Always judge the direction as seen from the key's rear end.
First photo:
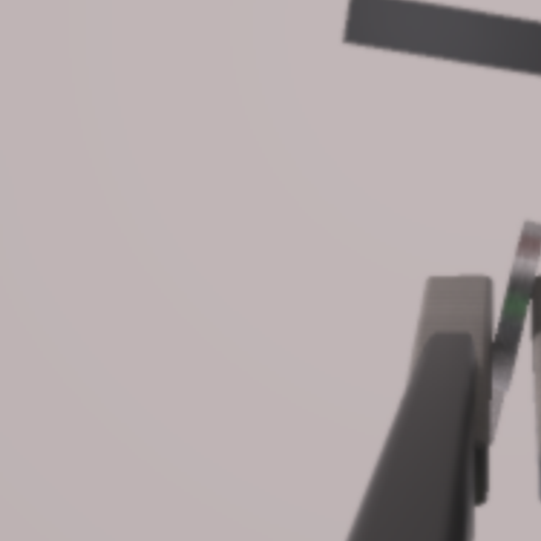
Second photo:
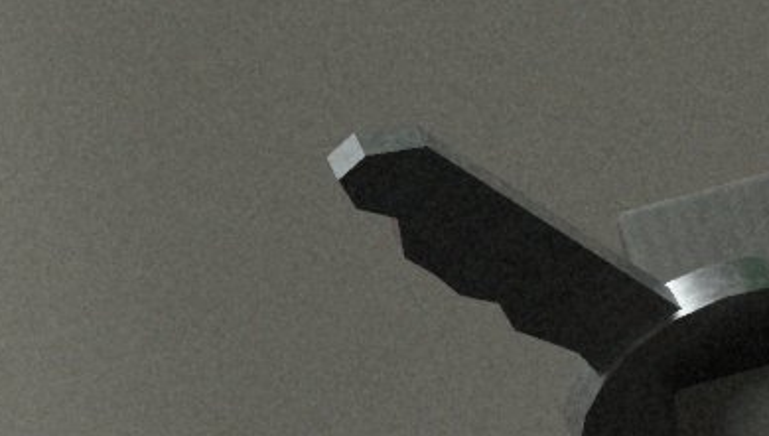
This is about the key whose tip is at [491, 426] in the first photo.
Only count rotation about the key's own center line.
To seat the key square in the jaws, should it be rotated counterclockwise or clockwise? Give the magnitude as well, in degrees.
Counterclockwise, 13°
